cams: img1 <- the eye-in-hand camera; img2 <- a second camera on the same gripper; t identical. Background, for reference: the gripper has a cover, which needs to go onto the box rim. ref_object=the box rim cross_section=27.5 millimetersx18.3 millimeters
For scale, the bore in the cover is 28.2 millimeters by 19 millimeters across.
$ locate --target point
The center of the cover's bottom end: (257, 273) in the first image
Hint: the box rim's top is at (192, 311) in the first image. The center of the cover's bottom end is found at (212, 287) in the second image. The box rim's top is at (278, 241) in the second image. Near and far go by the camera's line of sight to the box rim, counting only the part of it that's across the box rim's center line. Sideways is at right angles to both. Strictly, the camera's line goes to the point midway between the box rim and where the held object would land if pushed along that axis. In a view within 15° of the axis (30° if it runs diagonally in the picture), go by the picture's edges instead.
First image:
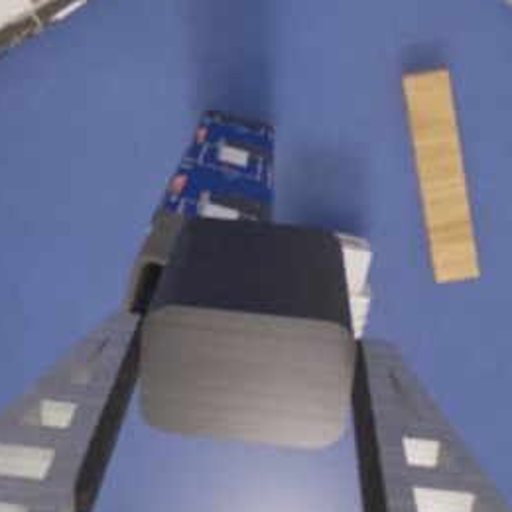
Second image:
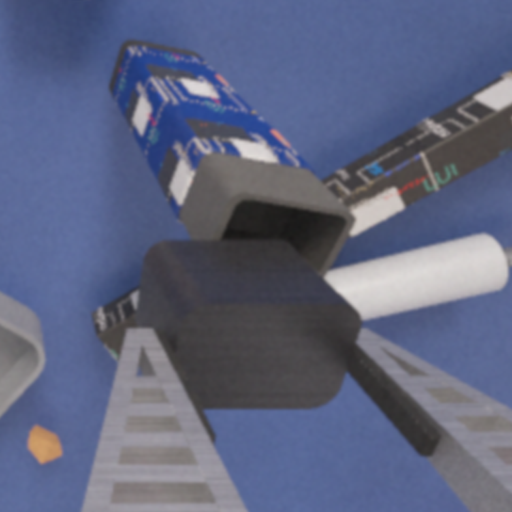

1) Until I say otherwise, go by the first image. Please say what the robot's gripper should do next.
Tilt the cover's tail end 5° toward the viewer, pivoting on its leading end. Twist it 10° clockwise, as seen from its tail end. Shift the cover 11.5 mm to the left and 11.1 mm away from the viewer. Then slide it straight on.
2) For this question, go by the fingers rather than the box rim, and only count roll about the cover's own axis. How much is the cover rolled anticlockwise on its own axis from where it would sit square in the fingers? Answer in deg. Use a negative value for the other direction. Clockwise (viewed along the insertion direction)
0
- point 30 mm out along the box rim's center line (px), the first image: (165, 417)
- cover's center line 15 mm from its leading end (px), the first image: (251, 323)
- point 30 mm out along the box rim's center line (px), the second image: (340, 324)
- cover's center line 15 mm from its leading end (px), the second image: (236, 322)
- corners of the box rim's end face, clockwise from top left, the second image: (233, 190), (361, 213), (319, 287), (199, 267)
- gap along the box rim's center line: 2.2 mm
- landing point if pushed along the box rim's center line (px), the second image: (209, 281)
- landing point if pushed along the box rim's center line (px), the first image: (257, 268)
